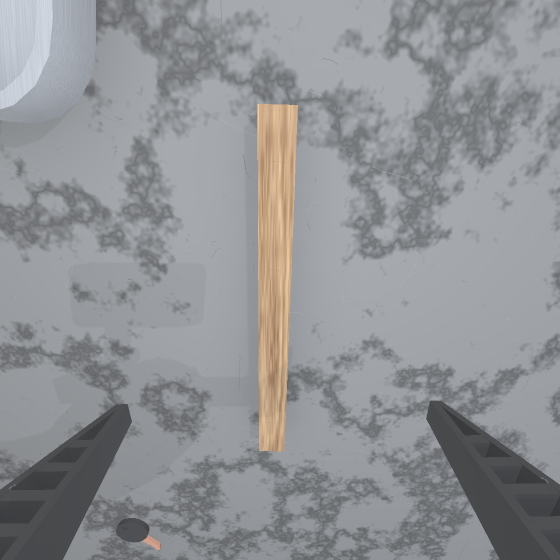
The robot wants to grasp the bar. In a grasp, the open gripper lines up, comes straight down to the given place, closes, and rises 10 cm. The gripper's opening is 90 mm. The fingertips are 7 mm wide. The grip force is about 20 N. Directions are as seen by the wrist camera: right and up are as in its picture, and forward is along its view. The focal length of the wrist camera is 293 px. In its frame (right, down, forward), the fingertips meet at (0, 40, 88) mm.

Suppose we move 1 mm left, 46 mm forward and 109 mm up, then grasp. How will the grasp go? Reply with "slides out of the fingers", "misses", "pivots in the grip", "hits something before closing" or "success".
success

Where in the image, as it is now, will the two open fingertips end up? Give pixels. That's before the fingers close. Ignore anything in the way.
(177, 129) and (374, 128)
